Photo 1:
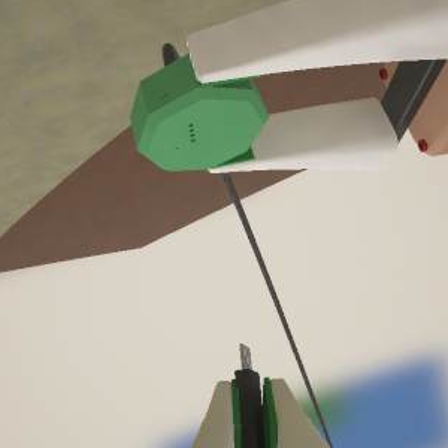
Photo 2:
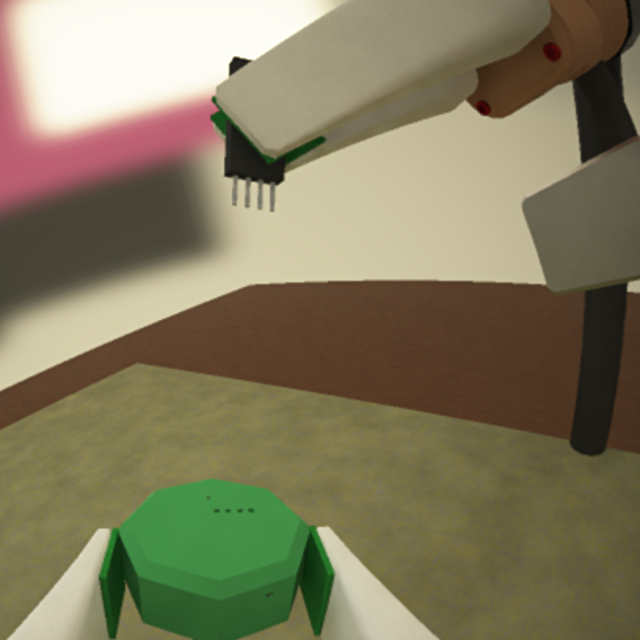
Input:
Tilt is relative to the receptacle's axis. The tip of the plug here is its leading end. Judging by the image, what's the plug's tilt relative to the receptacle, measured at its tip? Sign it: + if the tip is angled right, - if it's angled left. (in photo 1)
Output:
11°

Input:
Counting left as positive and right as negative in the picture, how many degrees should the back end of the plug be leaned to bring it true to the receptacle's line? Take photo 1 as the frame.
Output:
-11°

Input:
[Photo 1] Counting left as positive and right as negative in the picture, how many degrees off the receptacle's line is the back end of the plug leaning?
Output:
11°

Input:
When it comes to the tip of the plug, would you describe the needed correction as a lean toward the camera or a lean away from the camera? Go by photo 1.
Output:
Toward

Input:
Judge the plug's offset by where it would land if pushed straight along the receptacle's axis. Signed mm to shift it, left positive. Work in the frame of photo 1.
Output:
-3.2 mm

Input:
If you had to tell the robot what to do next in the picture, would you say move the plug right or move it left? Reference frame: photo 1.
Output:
I'd say move it right.

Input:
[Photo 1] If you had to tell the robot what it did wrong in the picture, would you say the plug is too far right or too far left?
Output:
I'd say it's too far left.

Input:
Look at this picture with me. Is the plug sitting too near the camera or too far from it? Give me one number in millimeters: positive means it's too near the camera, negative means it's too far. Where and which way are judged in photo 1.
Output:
+2.6 mm

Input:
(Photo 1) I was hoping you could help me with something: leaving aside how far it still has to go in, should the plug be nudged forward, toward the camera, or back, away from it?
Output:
back

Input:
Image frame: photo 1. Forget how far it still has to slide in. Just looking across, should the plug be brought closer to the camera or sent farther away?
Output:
farther away
